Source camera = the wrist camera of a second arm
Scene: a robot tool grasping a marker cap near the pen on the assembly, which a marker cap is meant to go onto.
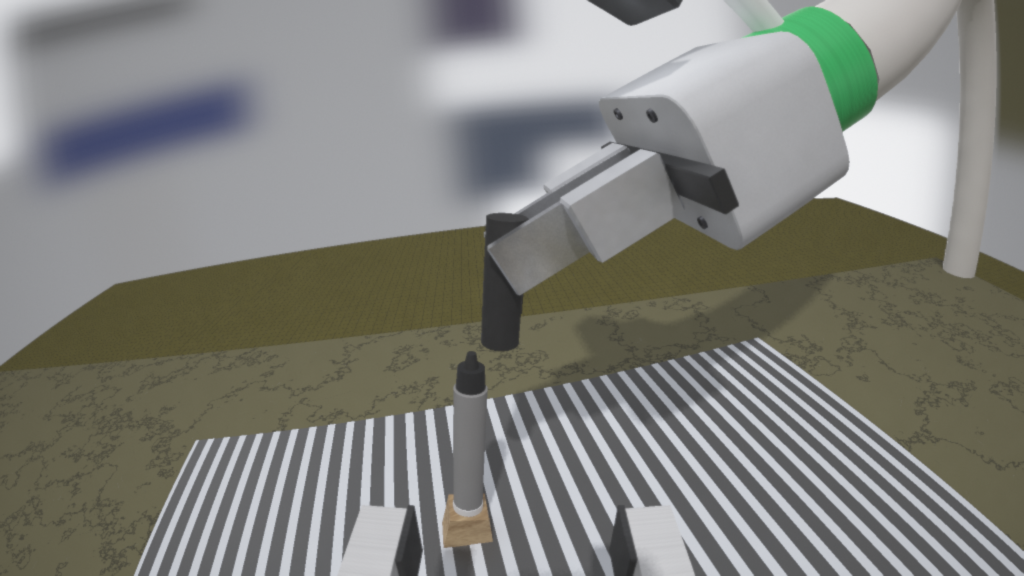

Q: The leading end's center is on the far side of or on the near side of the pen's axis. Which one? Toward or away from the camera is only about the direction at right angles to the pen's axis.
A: Far side

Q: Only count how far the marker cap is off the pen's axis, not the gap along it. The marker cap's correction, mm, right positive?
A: -11 mm

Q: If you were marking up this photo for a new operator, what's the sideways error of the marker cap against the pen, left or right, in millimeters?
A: Right, 11 mm

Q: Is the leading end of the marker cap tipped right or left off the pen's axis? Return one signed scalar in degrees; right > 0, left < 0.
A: 0
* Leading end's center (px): [499, 342]
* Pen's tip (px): [471, 353]
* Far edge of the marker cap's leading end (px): [499, 334]
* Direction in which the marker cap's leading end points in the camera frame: [-0.06, 0.93, 0.36]
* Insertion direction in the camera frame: [-0.07, 0.93, 0.35]
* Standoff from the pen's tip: 2 mm
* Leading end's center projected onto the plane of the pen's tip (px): [499, 348]
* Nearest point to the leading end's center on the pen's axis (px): [471, 347]
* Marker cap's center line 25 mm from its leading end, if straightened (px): [503, 282]
